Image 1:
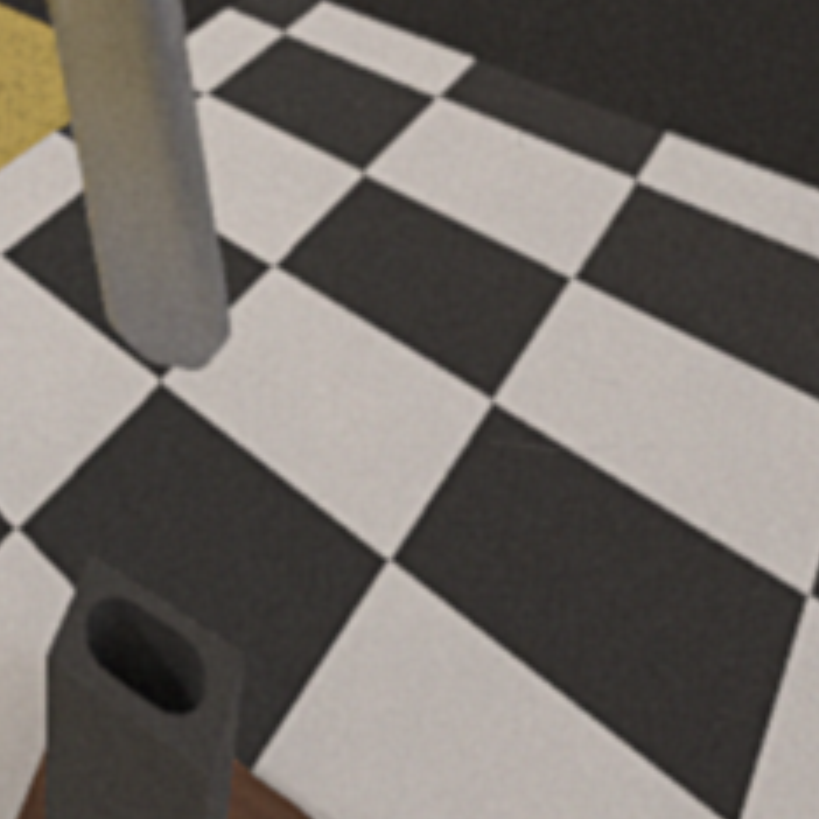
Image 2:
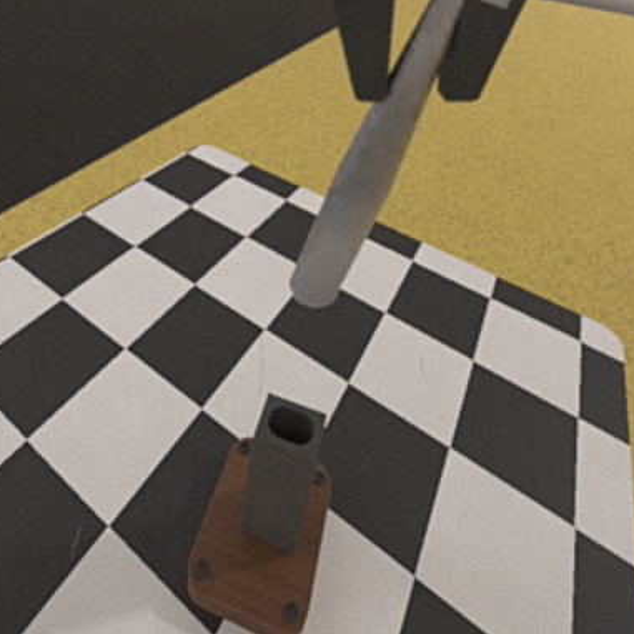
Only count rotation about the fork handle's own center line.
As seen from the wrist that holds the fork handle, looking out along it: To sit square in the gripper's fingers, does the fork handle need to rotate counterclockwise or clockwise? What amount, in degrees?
Counterclockwise, 11°
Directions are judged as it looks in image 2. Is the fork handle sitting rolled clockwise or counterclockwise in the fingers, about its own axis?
Clockwise
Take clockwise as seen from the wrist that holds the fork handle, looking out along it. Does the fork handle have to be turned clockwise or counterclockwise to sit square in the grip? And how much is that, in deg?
Counterclockwise, 11°
